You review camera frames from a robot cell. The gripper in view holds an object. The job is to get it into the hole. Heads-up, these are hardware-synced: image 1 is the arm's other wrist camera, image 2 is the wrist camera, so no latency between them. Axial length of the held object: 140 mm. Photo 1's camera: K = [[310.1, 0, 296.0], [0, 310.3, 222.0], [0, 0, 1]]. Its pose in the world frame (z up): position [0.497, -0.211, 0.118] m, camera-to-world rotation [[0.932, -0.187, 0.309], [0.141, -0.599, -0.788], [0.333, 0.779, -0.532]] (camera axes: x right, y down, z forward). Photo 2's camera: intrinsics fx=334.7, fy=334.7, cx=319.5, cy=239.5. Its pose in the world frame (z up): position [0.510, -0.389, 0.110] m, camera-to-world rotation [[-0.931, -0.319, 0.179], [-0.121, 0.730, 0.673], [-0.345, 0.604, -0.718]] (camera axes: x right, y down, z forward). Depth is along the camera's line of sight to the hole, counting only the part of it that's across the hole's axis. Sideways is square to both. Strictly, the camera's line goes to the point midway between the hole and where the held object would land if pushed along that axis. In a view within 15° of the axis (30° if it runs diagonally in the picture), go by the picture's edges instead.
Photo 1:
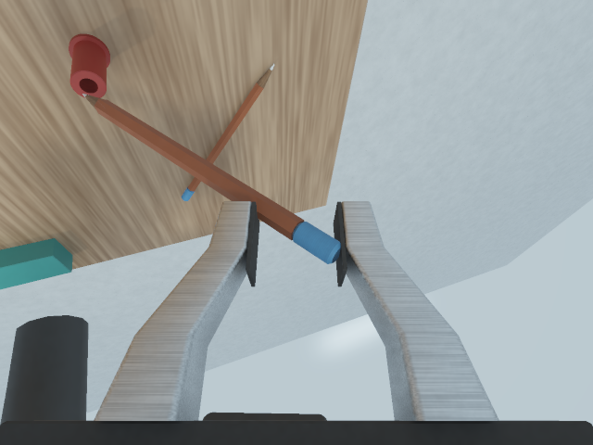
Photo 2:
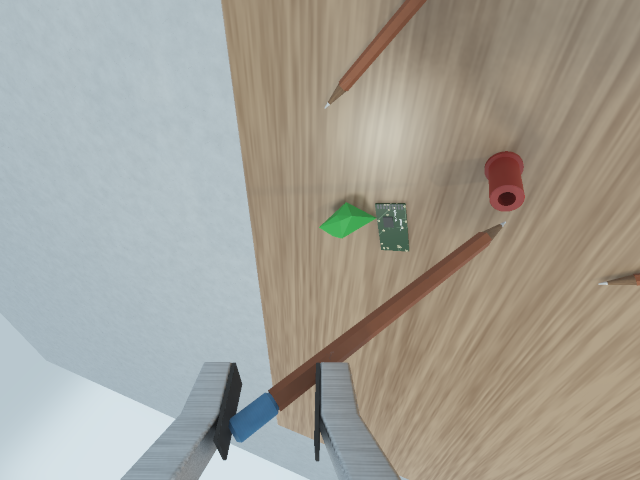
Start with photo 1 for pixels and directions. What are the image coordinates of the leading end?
[83, 94]
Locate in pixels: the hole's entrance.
[88, 85]
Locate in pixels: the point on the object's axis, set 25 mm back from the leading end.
[112, 112]
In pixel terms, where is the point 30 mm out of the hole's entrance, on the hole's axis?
[87, 122]
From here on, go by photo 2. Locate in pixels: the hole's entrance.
[506, 199]
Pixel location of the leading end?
[505, 222]
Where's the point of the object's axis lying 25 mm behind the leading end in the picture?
[473, 246]
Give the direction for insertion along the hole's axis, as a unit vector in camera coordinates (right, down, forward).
[0.35, -0.60, 0.72]
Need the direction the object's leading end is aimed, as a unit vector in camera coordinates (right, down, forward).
[0.79, -0.45, 0.43]
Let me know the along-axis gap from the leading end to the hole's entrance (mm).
14.0
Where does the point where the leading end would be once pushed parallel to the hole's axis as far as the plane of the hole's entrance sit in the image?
[503, 206]
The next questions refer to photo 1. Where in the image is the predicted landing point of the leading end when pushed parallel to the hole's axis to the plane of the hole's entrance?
[84, 78]
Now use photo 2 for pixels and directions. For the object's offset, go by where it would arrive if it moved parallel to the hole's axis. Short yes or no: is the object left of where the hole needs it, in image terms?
Yes
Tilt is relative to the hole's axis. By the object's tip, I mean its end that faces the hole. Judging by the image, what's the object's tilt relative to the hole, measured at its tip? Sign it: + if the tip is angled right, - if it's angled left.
31°
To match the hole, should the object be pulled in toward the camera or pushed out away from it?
Pulled in
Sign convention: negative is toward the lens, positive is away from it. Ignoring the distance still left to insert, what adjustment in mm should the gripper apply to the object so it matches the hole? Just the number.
-3.8
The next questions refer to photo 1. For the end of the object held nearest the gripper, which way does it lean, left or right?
right
